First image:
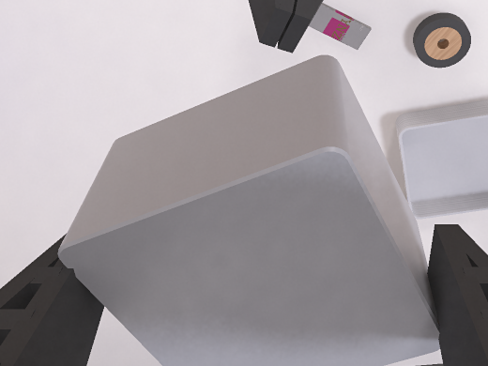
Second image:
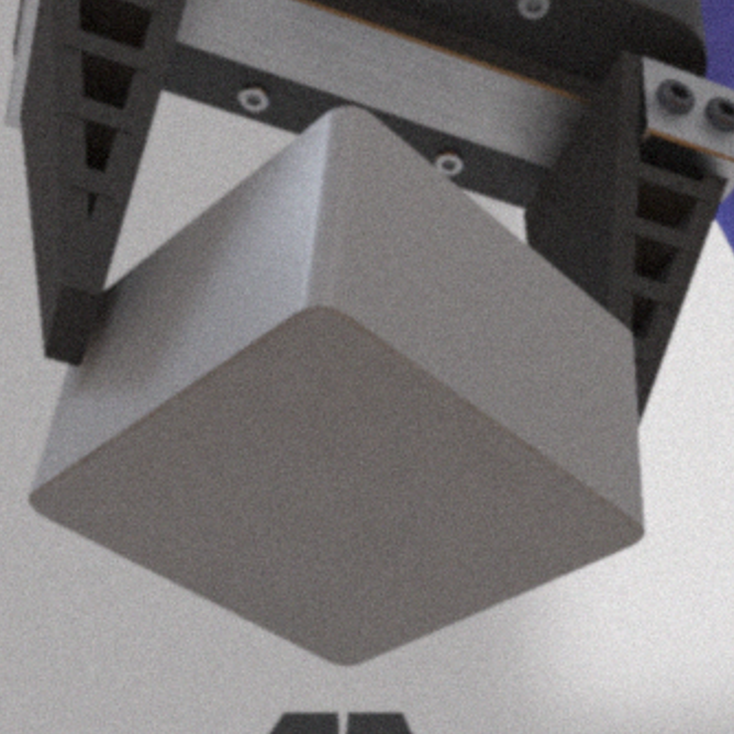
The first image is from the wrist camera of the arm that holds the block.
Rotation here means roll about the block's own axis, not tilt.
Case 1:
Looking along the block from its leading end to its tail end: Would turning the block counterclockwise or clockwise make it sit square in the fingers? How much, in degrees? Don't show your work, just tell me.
25° counterclockwise
